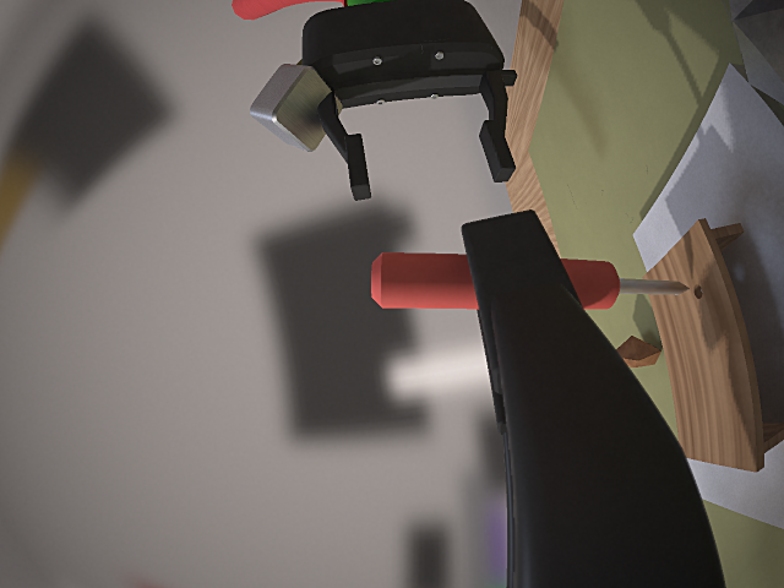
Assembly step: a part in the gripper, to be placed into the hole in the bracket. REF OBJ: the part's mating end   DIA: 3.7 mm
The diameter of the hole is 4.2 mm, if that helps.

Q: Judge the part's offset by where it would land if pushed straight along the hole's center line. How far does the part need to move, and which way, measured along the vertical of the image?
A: 1.5 mm toward the bottom
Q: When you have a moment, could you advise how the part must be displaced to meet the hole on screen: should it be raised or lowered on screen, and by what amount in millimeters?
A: Lowered, 1.5 mm
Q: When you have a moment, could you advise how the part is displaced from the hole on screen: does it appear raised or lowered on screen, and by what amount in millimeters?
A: Raised, 1.5 mm
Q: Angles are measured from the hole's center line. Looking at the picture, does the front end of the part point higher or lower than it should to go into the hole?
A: lower
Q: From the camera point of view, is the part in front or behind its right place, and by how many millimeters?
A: Behind, 1.6 mm
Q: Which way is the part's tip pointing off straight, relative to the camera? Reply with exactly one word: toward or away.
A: away
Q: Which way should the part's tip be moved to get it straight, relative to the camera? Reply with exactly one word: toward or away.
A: toward
